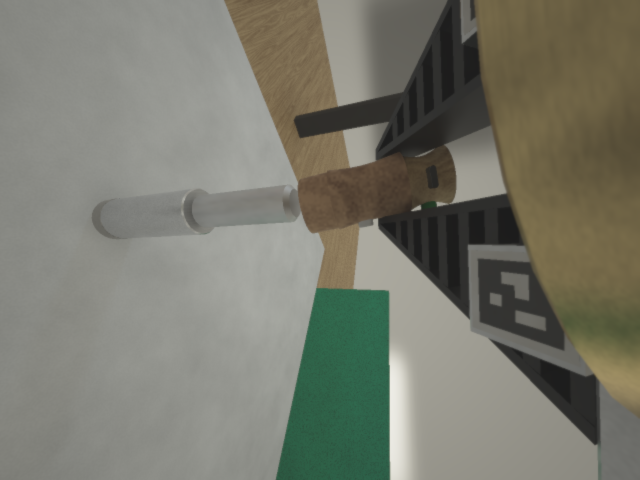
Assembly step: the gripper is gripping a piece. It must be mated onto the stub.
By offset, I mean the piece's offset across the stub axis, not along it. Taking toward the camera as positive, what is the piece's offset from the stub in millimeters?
3.5 mm

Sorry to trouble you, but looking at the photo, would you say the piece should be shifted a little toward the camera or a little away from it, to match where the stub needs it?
away

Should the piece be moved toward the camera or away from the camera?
away from the camera

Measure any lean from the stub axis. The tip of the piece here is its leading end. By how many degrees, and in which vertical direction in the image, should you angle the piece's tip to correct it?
7.8° up

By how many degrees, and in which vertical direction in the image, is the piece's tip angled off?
7.8° down

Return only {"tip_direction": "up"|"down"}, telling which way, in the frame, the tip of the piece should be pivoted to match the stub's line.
{"tip_direction": "up"}

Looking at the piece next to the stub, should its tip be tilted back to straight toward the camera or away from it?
Its tip should be tilted back away from the camera.

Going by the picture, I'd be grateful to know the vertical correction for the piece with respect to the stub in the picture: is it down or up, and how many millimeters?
Up, 1.8 mm
